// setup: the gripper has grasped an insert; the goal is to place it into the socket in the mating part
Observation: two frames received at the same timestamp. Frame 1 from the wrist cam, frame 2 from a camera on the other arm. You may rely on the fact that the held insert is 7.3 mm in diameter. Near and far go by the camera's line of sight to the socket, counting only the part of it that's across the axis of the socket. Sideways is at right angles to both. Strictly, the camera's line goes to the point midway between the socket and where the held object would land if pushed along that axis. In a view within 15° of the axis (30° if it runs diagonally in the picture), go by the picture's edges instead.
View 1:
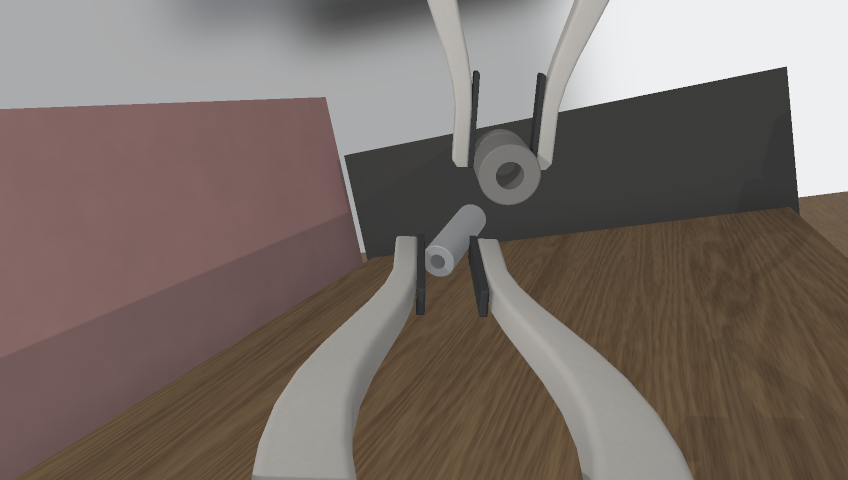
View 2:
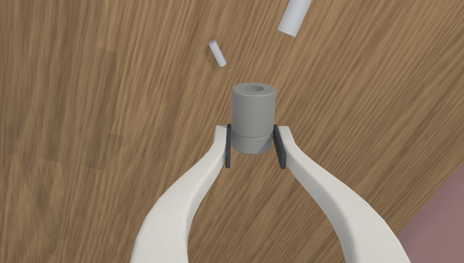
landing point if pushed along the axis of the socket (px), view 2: x=282, y=84
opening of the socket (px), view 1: x=510, y=175
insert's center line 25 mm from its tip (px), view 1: x=438, y=261
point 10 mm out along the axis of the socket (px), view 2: x=254, y=62
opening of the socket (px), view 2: x=253, y=88
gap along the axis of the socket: 19.8 mm
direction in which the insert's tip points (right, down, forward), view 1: [0.36, -0.40, 0.84]
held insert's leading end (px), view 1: x=471, y=218
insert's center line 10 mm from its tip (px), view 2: x=297, y=7
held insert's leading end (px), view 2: x=286, y=33
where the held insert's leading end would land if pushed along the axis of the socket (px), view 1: x=465, y=195
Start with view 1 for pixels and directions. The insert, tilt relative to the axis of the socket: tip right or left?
right
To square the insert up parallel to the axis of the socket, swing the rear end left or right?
right
